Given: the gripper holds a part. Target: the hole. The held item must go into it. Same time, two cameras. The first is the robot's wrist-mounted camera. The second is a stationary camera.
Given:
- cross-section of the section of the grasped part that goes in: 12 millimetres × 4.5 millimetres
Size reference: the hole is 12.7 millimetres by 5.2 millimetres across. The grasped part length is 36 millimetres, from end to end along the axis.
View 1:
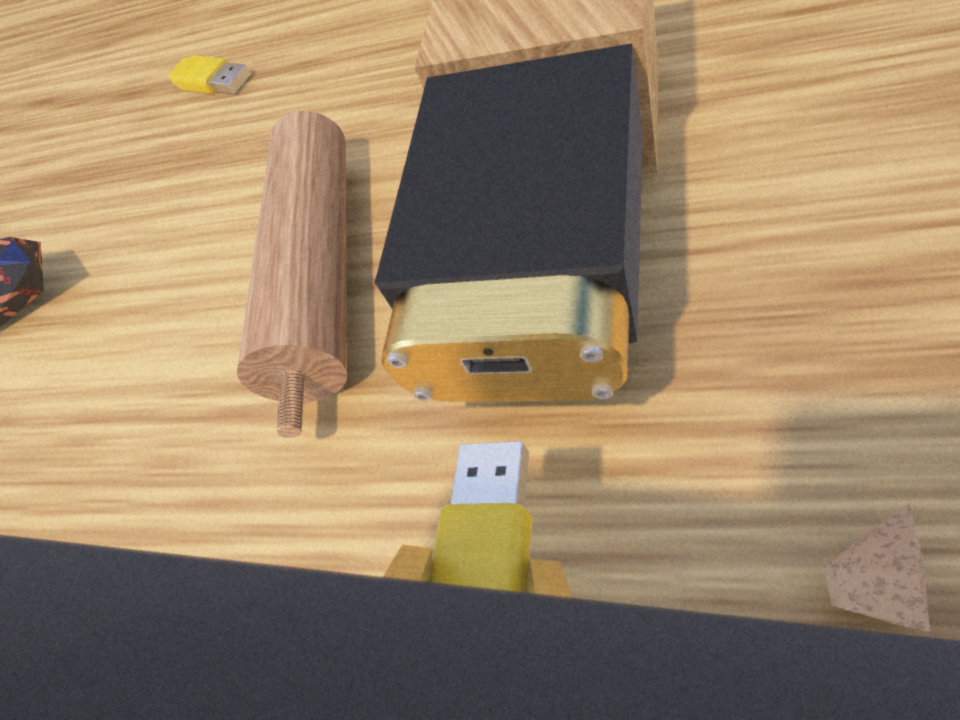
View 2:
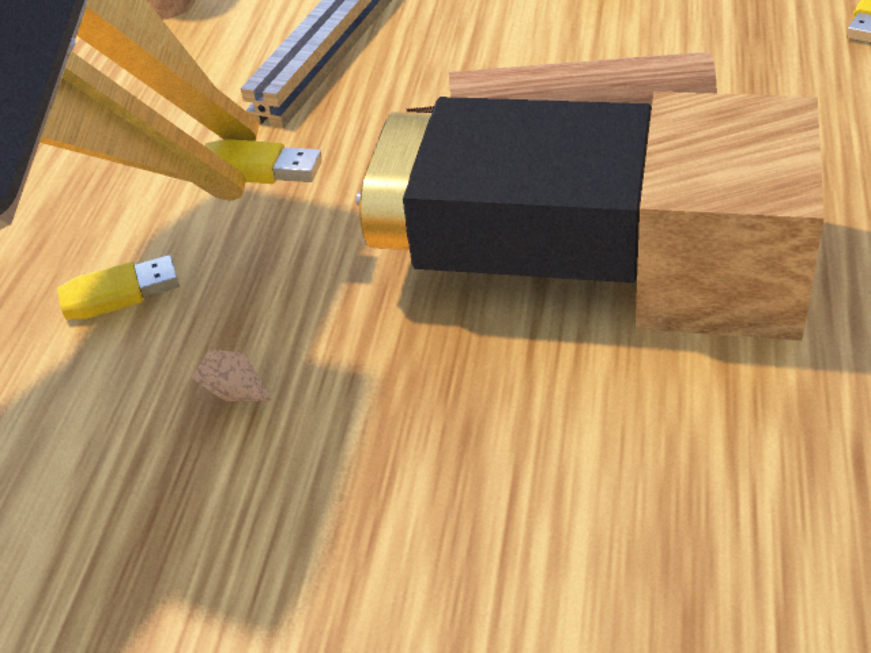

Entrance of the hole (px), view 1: [495, 365]
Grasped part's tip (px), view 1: [494, 447]
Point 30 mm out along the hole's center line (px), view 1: [475, 512]
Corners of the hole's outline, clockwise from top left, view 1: [461, 359], [524, 357], [530, 371], [469, 372]
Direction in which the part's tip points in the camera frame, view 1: [0.12, -0.84, 0.54]
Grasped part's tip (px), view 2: [316, 166]
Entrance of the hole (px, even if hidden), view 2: [378, 169]
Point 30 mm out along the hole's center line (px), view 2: [285, 165]
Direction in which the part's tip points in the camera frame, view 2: [0.98, 0.09, -0.15]
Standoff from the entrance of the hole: 18.6 mm
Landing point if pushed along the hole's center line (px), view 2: [375, 168]
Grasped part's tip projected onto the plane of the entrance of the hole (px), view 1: [506, 358]
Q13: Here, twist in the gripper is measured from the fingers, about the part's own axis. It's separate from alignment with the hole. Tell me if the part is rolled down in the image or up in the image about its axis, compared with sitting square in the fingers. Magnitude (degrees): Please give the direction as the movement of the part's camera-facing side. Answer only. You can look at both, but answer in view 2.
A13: Up, 22.3°
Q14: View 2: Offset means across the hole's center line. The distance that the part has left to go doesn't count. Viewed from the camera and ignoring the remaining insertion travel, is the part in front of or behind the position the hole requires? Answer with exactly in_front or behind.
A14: in_front
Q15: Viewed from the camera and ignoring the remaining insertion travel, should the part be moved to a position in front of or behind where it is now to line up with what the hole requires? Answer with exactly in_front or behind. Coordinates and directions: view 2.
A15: behind
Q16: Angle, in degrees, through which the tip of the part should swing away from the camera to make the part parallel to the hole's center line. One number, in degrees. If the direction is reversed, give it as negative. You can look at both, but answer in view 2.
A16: -2.6
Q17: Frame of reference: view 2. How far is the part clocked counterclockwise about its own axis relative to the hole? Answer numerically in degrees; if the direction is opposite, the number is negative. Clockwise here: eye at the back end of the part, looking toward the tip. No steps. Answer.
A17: 4.6
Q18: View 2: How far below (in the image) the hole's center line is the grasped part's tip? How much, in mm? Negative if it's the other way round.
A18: -0.2
